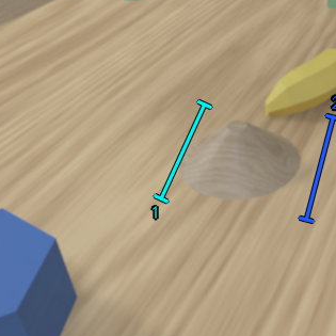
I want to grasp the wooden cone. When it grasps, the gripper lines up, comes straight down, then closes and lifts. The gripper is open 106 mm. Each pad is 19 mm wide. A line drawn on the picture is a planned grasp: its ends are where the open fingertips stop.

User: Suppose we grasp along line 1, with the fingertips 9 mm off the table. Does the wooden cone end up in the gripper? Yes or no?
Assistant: No
